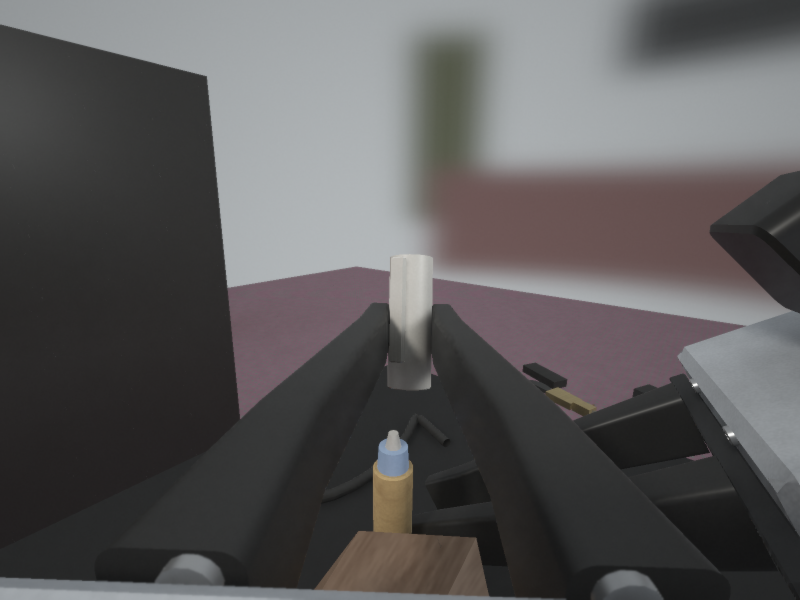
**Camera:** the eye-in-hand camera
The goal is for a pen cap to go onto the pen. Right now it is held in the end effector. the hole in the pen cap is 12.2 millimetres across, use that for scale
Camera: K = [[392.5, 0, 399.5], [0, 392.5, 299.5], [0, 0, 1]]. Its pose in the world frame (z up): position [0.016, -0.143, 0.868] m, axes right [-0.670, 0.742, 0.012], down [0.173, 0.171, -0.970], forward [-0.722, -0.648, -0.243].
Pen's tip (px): x=393, y=432
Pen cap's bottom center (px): x=409, y=386
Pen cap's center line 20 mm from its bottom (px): x=410, y=328
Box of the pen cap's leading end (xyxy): [387, 383, 430, 390]
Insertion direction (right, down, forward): [-0.01, 0.97, 0.24]
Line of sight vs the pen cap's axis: 81°
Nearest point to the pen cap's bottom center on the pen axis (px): x=393, y=397
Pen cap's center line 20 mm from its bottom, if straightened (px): x=410, y=331
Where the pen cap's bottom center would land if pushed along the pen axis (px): x=408, y=420

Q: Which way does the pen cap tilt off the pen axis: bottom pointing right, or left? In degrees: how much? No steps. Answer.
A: 0°

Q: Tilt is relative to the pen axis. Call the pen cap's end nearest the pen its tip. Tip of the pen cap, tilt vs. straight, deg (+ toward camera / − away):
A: 18°

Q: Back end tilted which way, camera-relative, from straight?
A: Away from the camera.

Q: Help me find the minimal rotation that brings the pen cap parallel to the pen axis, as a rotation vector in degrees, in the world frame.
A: [-11, 13, 0]

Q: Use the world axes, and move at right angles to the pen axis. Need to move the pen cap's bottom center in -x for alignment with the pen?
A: No

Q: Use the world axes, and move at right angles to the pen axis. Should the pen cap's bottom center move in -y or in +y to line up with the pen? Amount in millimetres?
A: 1 mm +y

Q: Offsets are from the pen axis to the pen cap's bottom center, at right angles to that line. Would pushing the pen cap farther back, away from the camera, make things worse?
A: Yes

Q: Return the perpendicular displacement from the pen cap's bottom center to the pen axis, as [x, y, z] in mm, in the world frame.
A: [9.2, 1.3, 0.0]
